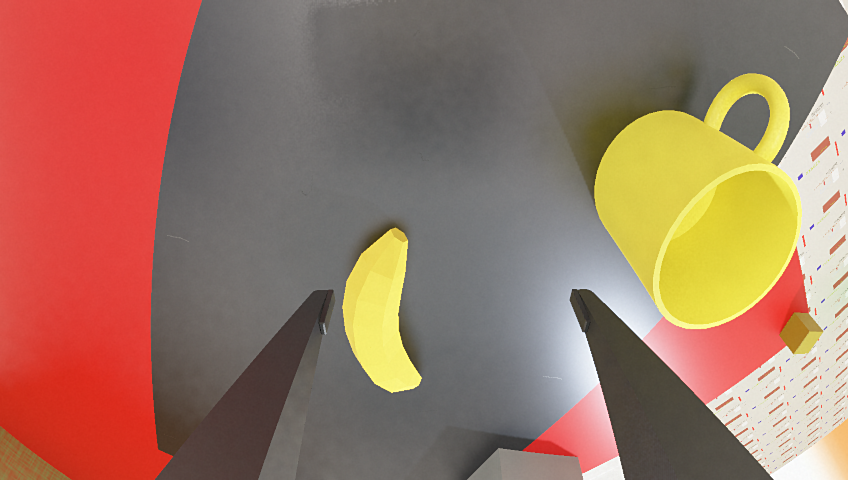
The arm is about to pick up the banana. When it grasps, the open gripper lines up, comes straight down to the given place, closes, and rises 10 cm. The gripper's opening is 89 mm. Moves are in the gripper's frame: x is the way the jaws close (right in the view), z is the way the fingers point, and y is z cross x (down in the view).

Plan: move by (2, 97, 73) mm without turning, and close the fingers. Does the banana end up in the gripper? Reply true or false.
false

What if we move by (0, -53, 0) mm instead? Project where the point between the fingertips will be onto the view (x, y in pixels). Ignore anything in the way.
(460, 159)

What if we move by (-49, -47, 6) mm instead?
(310, 170)

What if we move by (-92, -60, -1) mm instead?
(181, 149)
